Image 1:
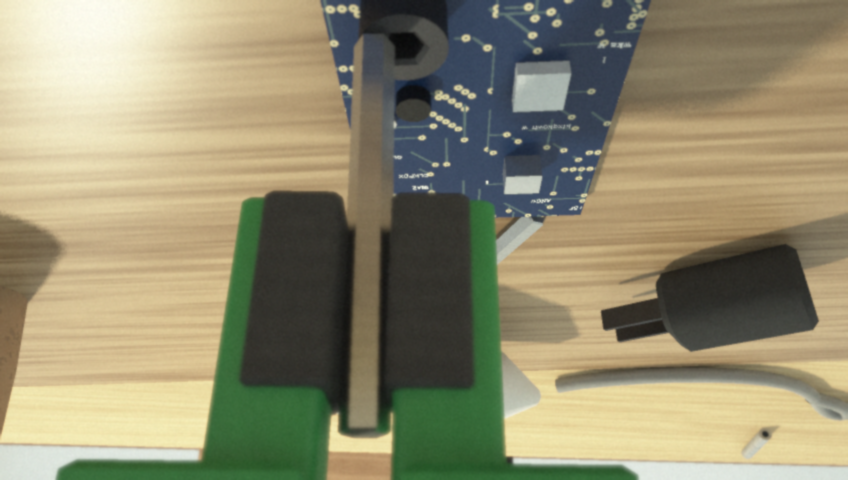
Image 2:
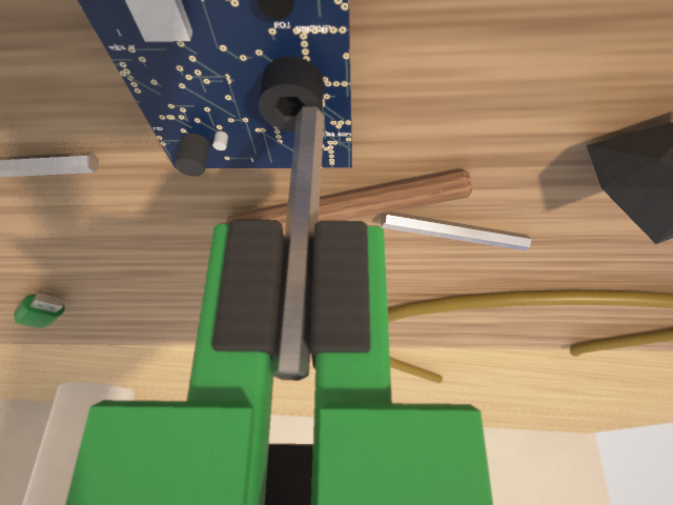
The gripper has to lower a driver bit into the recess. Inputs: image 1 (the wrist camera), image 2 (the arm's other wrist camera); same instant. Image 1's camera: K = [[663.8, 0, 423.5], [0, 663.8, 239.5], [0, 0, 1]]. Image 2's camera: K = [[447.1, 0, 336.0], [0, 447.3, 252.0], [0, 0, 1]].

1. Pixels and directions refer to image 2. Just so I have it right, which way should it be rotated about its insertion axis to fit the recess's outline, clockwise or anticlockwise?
Anticlockwise

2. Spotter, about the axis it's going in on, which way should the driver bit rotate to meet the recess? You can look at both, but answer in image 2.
Counterclockwise

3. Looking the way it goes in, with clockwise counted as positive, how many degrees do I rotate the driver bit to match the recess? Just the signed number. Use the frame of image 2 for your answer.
-3

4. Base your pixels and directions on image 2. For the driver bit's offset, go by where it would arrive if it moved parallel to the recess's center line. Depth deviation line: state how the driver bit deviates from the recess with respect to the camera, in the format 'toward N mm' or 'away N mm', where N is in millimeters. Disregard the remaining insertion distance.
away 0.6 mm

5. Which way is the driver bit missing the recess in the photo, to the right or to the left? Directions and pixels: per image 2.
It's missing it to the right.

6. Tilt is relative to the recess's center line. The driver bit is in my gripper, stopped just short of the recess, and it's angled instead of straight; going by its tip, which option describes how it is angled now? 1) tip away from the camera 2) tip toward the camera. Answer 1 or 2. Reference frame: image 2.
1
